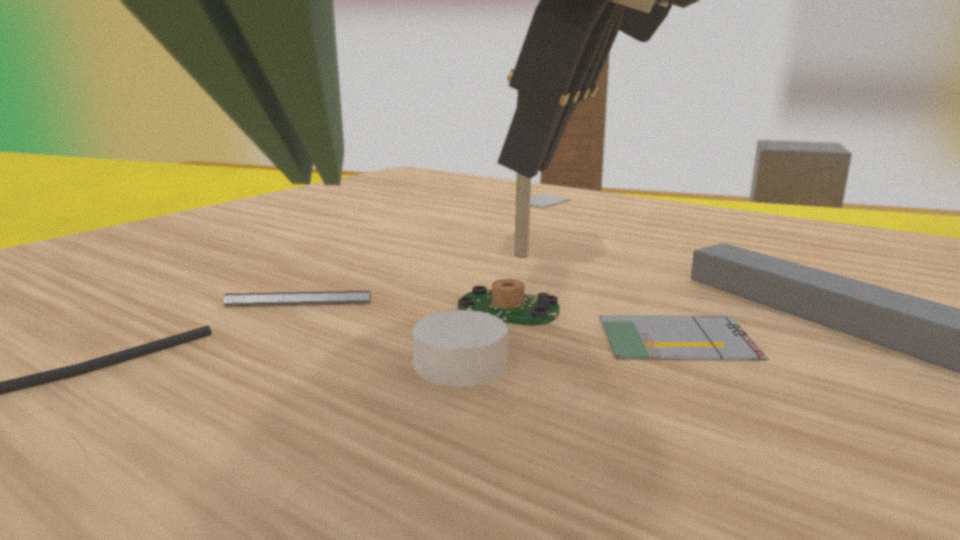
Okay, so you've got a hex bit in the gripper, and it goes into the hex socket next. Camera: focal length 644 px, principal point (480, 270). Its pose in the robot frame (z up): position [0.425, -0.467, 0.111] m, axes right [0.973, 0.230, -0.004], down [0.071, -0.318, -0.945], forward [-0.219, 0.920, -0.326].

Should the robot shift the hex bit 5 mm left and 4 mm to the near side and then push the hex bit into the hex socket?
Yes. It's already straight, so go ahead.
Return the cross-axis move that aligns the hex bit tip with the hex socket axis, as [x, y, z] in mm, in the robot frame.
[-4.4, -4.8, 0.0]
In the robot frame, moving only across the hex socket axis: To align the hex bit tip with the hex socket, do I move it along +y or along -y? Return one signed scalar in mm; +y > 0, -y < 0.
-5
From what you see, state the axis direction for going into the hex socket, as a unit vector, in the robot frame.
[0.00, 0.00, -1.00]
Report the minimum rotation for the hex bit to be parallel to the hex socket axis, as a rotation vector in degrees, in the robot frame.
[0, -1, 0]
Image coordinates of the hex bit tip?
(521, 256)
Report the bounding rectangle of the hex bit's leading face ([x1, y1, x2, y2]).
[514, 254, 528, 258]
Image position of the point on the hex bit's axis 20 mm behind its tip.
(522, 209)
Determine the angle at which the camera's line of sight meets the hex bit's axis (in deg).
72.3
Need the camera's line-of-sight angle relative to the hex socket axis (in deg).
69.8
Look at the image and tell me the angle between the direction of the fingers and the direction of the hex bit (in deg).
20.5
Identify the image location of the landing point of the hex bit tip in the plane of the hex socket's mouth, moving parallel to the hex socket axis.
(520, 280)
